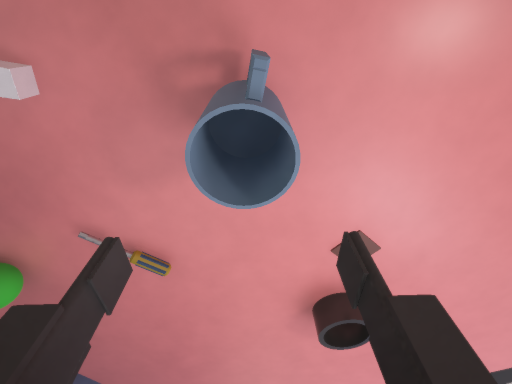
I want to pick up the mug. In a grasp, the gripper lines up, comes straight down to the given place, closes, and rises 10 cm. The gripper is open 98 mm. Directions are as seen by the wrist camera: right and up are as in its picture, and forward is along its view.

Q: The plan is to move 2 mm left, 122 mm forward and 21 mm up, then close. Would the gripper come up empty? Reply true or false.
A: true

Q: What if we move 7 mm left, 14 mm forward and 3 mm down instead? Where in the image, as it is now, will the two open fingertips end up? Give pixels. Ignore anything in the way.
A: [126, 252] and [315, 248]
